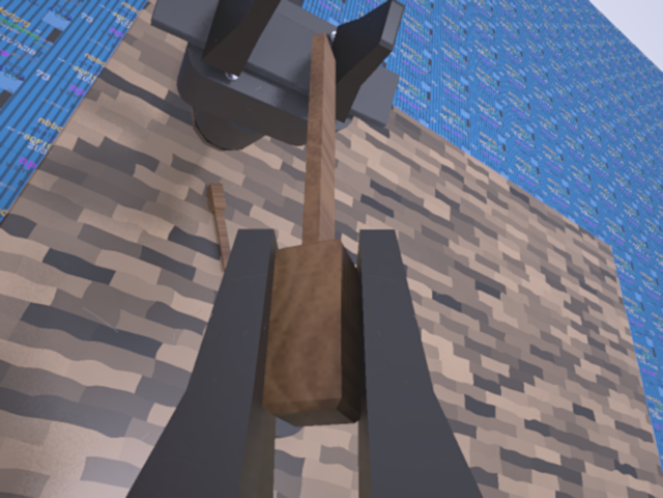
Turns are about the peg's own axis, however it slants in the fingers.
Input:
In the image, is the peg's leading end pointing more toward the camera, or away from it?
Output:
Away

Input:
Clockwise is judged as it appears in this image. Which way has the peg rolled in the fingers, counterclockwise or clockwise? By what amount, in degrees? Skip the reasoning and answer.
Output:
18° counterclockwise
